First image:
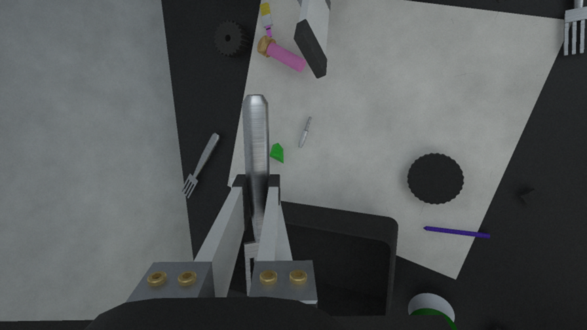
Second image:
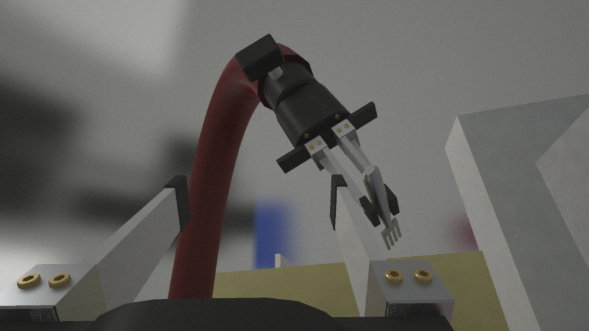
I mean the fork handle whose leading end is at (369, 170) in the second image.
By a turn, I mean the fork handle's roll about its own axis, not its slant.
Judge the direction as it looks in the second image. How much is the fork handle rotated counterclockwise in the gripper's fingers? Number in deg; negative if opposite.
18
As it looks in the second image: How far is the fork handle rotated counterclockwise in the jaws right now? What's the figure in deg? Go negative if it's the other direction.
18
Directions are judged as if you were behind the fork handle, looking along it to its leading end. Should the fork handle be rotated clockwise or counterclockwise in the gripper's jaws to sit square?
Counterclockwise
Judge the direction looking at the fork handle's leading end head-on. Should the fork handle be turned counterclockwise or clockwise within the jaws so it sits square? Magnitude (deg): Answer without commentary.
Clockwise, 18°
